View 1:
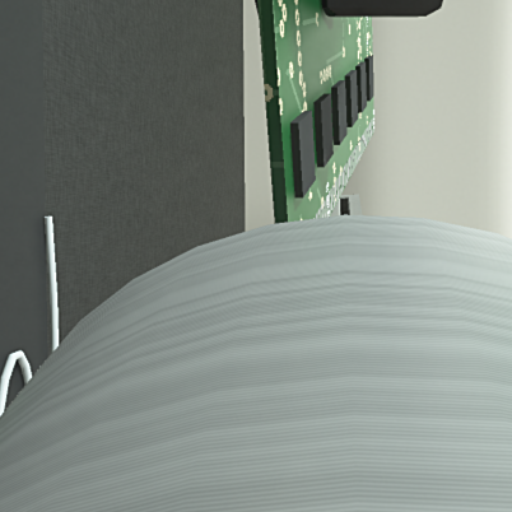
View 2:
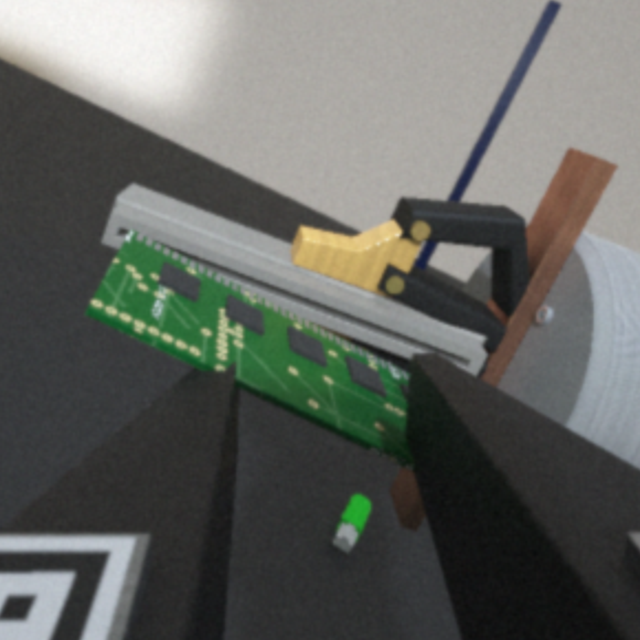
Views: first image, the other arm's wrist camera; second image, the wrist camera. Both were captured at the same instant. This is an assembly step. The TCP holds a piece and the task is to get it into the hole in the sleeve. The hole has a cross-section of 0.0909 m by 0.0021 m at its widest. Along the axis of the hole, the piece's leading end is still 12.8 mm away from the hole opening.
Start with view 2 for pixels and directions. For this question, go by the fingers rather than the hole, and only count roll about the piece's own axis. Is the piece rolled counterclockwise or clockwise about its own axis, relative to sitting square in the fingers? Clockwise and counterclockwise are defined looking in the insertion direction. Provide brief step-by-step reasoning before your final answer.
Across its leading end, its midline runs from (139, 236) to (468, 408)
Square in the fingers, that would run from (117, 331) to (503, 325)
So it's rolled about 30° clockwise
So: clockwise
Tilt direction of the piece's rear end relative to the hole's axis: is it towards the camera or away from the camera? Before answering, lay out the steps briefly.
If it were straight, the piece would be seen about 25° from end-on
It's seen about 28° from end-on
Its rear end leans 28 - 25 = 3° away from the camera, so its leading end points towards the camera
So: away
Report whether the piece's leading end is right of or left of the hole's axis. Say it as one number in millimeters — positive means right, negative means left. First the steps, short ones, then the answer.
Leading end at (314, 328), hole at (298, 300)
Gap along the axis ≈ 12.8 mm
Pushed straight in, it lands at (313, 305)
Its miss has a component of 15.3 px right
Scale that way ≈ 4.15 px/mm
Offset = 15.3 / 4.15 = 3.7 mm
So: 3.7
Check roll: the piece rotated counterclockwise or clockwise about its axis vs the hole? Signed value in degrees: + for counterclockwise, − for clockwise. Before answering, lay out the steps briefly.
Across its leading end, its midline runs from (139, 236) to (468, 408)
Matched to the hole, that would run from (126, 265) to (484, 384)
So it's rolled about 9° clockwise
So: -9
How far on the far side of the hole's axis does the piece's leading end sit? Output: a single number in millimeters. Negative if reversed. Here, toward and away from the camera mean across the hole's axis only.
1.5
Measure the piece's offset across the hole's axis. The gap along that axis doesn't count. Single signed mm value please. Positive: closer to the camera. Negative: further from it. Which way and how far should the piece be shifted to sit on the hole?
1.5
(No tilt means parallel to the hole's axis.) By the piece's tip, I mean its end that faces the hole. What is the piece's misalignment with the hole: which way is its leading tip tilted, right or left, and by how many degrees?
Left, 5 degrees
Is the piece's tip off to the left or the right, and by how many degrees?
The left, 5°
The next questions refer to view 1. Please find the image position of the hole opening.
(345, 244)
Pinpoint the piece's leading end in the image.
(343, 182)
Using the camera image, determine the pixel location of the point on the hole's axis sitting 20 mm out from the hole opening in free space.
(341, 140)
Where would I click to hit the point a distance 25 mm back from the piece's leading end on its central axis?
(337, 40)
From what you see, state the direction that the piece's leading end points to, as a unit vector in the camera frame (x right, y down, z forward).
[0.05, 0.94, 0.33]
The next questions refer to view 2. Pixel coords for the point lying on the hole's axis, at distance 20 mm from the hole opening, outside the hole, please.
(298, 336)
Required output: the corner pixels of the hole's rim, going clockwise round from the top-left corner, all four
(127, 230), (464, 358), (460, 365), (124, 238)
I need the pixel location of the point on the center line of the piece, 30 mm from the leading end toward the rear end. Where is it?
(334, 406)
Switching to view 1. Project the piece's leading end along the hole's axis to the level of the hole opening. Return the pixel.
(346, 250)
